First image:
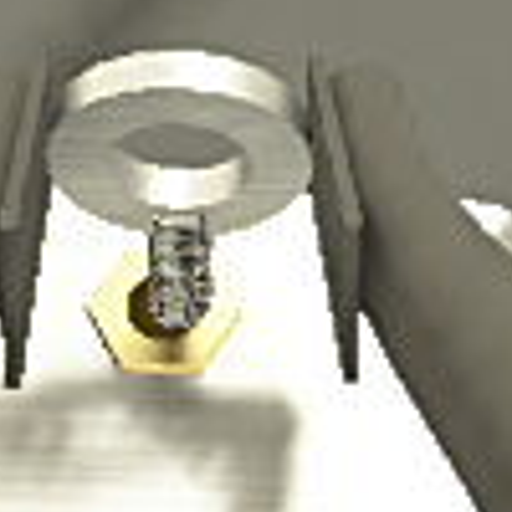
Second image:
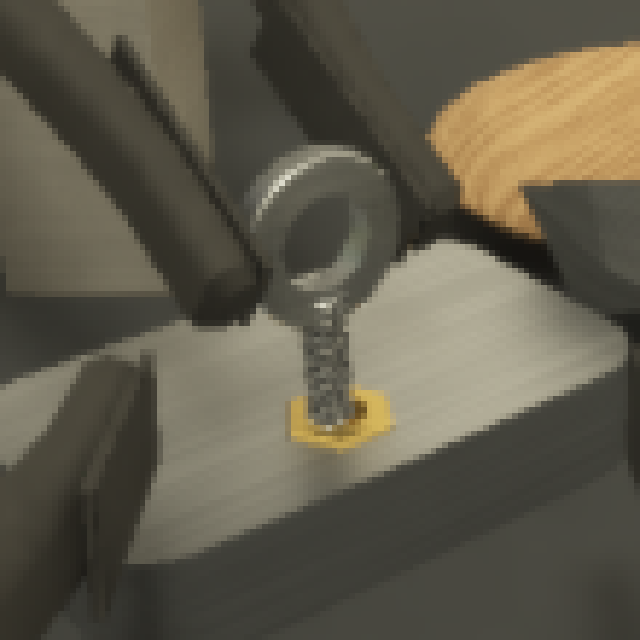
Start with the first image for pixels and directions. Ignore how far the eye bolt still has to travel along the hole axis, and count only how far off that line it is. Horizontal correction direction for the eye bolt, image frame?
left
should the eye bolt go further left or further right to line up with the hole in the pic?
further left
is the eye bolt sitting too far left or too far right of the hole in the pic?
too far right
